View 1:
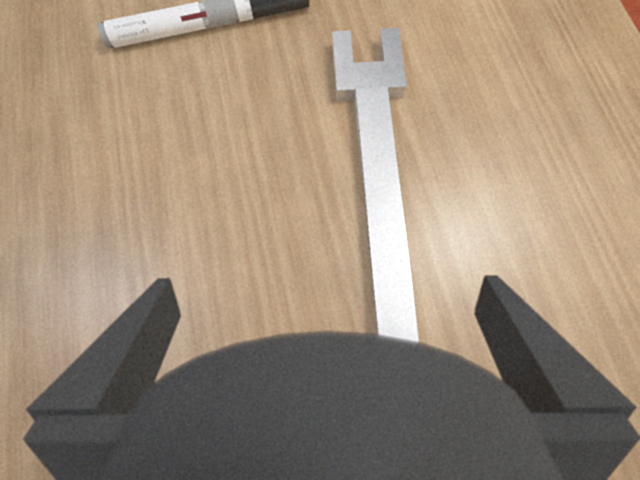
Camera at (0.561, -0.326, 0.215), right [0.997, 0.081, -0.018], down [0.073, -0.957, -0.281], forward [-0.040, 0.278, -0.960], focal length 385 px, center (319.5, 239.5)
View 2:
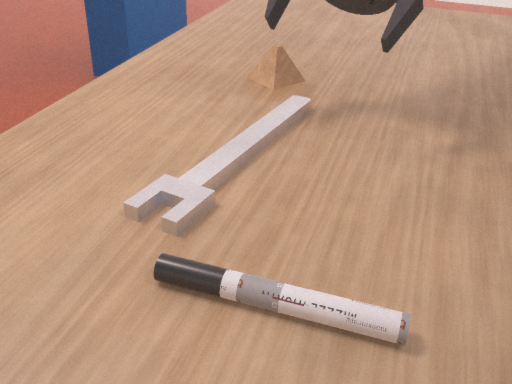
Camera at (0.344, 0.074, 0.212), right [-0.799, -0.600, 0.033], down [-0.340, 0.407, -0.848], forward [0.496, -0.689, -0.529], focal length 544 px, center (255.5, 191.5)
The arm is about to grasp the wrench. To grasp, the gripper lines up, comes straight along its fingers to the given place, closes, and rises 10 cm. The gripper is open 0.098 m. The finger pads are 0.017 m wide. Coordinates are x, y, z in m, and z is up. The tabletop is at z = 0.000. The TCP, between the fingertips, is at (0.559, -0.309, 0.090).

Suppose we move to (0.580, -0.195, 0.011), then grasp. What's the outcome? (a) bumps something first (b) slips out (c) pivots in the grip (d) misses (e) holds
e
